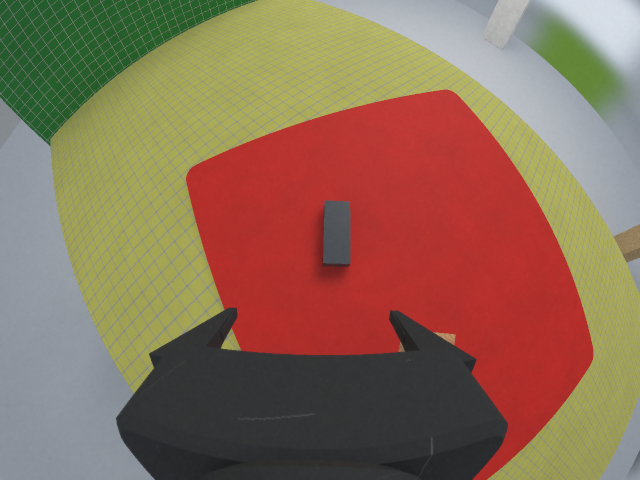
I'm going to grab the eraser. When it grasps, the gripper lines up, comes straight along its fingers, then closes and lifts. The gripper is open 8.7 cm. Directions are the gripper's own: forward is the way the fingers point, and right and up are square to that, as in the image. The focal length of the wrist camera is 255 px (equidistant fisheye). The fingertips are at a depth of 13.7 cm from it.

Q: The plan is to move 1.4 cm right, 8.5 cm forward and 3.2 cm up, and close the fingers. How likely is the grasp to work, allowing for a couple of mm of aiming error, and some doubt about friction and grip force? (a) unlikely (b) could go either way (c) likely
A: b

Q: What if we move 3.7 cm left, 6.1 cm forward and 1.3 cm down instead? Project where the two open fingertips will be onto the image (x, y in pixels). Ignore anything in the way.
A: [217, 288] and [322, 292]

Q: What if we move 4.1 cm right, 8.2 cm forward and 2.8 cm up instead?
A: [312, 236] and [411, 238]

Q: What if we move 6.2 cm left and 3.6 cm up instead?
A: [140, 247] and [278, 251]

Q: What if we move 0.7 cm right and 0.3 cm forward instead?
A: [250, 310] and [399, 311]
